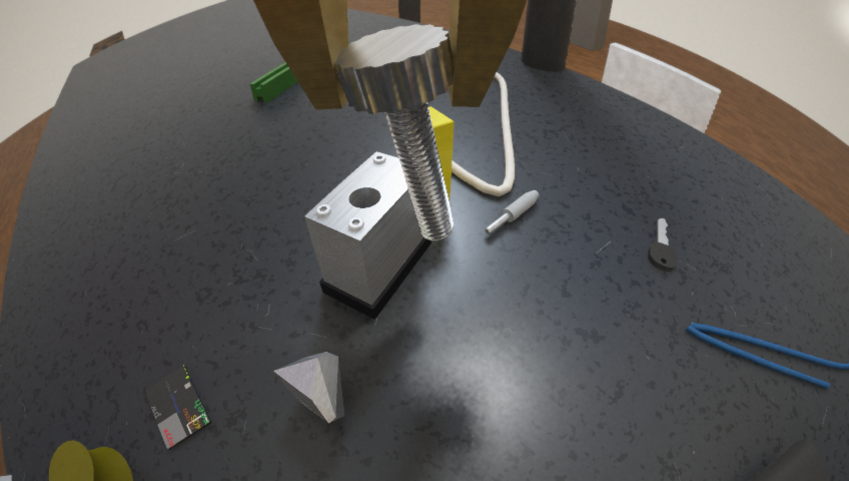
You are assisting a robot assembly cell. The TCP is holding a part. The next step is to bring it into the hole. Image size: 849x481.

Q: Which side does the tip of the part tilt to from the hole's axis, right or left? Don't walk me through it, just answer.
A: right

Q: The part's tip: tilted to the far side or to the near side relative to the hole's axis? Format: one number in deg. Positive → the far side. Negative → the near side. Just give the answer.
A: 1

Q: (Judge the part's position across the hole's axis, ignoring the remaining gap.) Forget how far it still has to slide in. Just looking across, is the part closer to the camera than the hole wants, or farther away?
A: closer

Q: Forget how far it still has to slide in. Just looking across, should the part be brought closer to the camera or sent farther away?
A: farther away
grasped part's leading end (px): (436, 228)
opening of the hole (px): (364, 197)
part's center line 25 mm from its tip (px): (423, 173)
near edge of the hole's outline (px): (364, 208)
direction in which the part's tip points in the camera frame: [0.19, 0.65, 0.74]
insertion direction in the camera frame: [0.00, 0.69, 0.72]
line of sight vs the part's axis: 44°
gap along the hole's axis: 1.2 mm
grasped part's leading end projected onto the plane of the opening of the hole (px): (436, 231)
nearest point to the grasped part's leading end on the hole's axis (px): (364, 195)
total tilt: 11°
